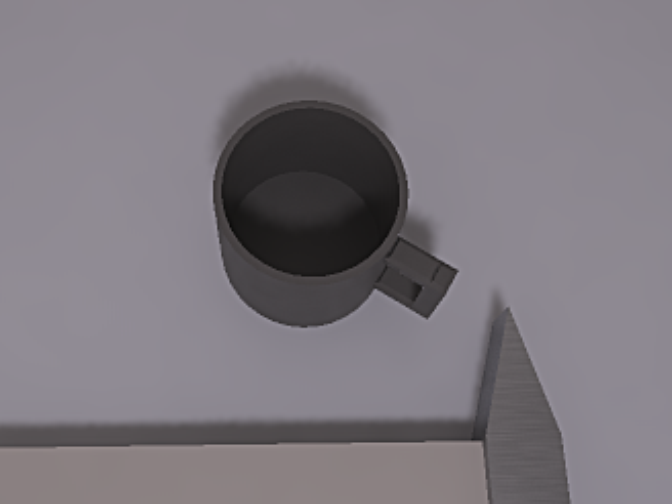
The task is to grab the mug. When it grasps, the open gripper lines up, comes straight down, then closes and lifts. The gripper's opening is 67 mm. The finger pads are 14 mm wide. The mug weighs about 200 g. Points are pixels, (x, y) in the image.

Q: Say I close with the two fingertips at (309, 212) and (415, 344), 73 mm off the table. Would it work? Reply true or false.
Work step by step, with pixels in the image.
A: Way in: clear.
The fingers overlap it by 7 mm from their tips.
Width at the pads: 5 mm
Once gripped, the pads press on it about 10° from head-on.
Weight: about 200 g
Center of mass: (317, 230), 33 mm horizontally from the middle of where it's gripped
The pads can hold that.
Answer: true
